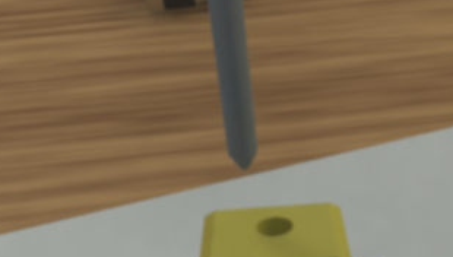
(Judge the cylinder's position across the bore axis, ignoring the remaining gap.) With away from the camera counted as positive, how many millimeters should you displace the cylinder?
-1.9 mm
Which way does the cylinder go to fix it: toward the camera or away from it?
Toward the camera, 1.9 mm.
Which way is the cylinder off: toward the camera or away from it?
Away from the camera, 1.9 mm.
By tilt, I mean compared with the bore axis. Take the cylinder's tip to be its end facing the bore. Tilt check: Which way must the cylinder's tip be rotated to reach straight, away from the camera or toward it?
The tip must be rotated 4° toward the camera.
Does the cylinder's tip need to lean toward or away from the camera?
It needs to lean toward the camera.
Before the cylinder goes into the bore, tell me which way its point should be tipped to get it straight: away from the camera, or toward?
Toward
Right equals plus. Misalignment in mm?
-3.9 mm
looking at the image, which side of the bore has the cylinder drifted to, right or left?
left
